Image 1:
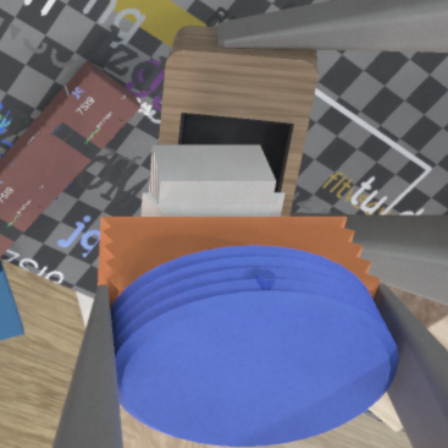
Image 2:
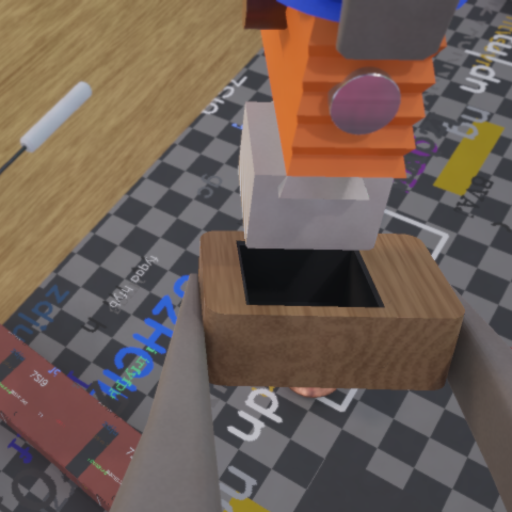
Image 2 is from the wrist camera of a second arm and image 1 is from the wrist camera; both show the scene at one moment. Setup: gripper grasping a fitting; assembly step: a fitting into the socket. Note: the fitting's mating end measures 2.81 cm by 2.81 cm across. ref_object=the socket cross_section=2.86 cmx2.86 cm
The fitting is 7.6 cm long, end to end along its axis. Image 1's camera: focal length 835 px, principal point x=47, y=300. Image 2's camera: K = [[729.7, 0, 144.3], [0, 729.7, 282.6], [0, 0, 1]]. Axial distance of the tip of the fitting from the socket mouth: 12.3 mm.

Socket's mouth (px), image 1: x=229, y=167
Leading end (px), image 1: x=199, y=189
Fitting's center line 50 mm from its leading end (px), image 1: x=232, y=300
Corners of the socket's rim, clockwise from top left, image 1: x=183, y=115, x=290, y=126, x=273, y=217, x=174, y=205
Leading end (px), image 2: x=301, y=211
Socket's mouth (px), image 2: x=304, y=271
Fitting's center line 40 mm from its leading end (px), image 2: x=330, y=53
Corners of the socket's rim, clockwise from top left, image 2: x=239, y=242, x=352, y=244, x=380, y=305, x=249, y=303
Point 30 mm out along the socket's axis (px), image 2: x=321, y=150
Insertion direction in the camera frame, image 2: [0.00, 0.86, 0.52]
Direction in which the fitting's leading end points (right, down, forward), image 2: [0.00, 0.71, 0.70]
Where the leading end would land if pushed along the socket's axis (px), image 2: x=295, y=256
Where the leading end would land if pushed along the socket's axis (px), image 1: x=203, y=168

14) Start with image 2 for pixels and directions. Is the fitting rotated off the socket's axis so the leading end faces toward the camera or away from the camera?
Away

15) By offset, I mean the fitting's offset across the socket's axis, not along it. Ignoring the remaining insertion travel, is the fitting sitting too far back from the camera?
Yes.

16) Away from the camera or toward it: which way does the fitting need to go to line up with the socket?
toward

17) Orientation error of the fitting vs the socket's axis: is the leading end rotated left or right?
Left
